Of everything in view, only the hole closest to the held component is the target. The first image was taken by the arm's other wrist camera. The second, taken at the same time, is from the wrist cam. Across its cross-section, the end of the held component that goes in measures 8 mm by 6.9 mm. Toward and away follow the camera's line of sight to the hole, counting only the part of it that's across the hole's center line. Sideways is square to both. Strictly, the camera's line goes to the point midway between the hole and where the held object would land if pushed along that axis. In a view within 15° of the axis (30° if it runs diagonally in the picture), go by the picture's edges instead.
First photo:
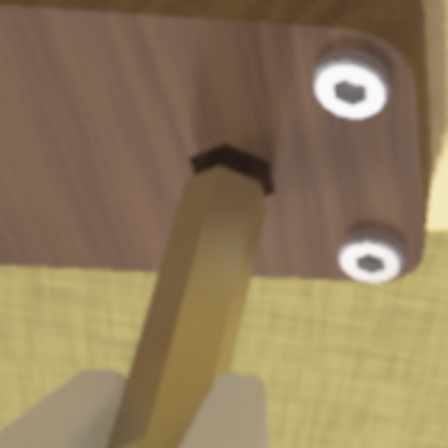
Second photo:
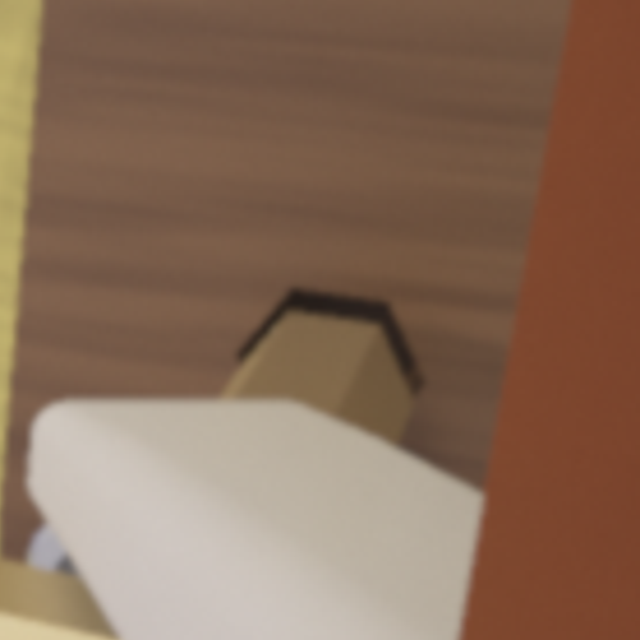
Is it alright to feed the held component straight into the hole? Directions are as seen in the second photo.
Yes. It's lined up and straight, so slide it straight in.
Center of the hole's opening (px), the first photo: [232, 175]
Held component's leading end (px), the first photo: [227, 191]
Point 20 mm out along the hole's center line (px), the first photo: [190, 336]
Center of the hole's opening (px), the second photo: [328, 368]
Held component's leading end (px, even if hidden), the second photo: [324, 384]
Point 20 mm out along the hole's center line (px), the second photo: [247, 519]
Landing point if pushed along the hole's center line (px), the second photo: [333, 368]
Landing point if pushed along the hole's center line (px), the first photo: [232, 174]
